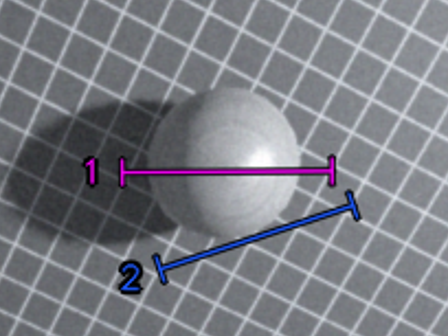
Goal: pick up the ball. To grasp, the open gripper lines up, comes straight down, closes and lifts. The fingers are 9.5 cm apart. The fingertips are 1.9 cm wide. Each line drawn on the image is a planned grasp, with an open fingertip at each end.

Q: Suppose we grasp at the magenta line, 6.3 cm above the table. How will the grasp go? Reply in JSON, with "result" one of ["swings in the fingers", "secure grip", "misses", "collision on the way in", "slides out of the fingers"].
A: {"result": "slides out of the fingers"}
